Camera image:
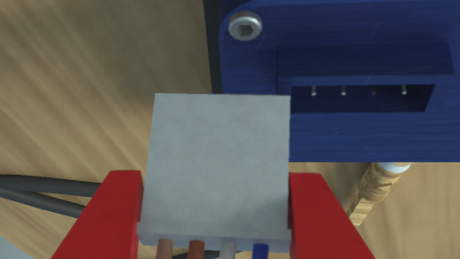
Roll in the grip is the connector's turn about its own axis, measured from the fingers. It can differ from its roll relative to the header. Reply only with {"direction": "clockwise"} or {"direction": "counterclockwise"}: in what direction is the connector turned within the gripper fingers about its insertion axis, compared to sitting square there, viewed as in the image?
{"direction": "counterclockwise"}
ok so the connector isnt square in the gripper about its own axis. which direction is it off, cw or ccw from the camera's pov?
ccw
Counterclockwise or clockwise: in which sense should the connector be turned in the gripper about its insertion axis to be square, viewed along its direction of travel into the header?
Clockwise
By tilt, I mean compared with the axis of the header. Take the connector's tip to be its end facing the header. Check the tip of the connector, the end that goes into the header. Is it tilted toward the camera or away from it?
Toward the camera
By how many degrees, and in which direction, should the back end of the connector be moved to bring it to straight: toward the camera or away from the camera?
8°, toward the camera
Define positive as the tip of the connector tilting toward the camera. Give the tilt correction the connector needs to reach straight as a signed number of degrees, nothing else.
-8
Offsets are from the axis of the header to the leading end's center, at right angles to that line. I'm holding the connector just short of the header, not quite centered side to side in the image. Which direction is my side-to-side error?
Leftward.
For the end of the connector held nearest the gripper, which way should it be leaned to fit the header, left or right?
right
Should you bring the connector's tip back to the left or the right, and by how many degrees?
The left, 3°
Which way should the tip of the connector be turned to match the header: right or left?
Left
